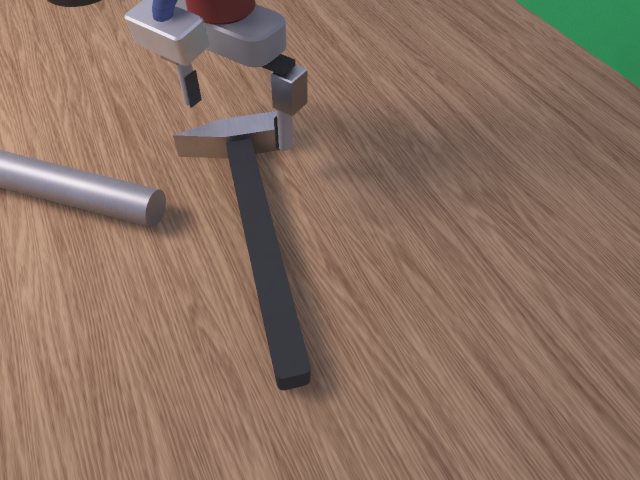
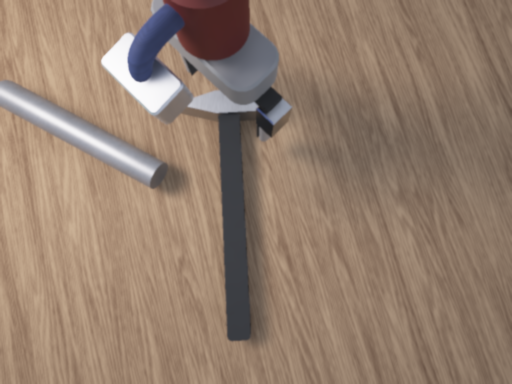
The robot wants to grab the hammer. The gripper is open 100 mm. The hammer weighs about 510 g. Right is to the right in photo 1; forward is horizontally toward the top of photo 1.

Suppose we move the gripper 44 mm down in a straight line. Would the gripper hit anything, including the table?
Yes
